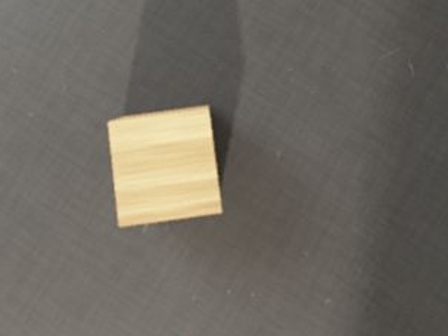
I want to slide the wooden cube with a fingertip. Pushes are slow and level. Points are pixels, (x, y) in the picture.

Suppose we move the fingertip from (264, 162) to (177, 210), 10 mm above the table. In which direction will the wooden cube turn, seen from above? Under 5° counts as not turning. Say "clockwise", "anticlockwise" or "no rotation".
clockwise
